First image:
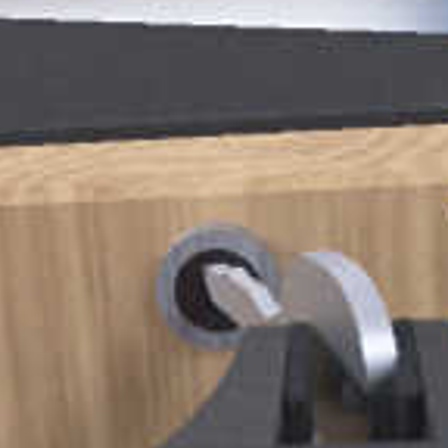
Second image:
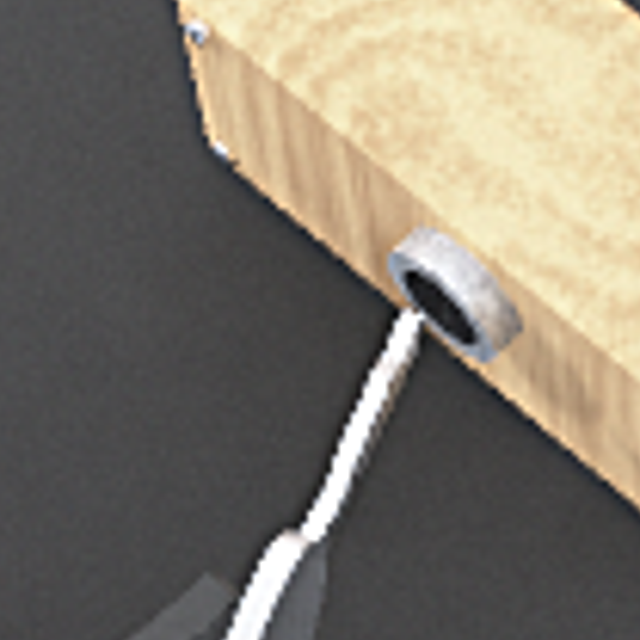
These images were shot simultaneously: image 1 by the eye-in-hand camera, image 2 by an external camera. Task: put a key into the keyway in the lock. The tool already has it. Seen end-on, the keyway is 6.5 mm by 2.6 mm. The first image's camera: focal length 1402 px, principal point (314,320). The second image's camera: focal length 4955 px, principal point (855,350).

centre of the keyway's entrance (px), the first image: (217,291)
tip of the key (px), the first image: (213,271)
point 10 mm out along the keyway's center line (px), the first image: (211,312)
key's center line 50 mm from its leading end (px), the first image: (355,390)
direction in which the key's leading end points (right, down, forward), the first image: [-0.36, -0.28, 0.89]
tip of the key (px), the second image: (413,316)
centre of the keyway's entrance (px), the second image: (440,307)
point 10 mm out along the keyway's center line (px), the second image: (381,363)
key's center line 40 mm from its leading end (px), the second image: (283,611)
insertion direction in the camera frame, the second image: [0.67, -0.67, 0.33]
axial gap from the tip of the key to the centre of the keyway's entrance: 4.2 mm
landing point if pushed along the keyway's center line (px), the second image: (438,292)
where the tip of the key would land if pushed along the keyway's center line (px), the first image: (215,263)

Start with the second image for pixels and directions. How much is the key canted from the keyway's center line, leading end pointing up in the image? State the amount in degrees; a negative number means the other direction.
+21

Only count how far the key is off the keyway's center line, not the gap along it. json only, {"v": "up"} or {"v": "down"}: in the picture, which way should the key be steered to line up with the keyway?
{"v": "down"}

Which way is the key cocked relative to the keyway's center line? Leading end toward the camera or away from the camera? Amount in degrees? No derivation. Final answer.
away, 8°

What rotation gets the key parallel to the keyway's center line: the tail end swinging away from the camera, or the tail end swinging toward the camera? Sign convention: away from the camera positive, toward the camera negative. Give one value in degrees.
+8

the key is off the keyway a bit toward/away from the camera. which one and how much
toward, 3.7 mm

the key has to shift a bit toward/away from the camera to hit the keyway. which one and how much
away, 3.7 mm

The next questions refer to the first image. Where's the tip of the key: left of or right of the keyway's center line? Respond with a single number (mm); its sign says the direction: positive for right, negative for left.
-1.3
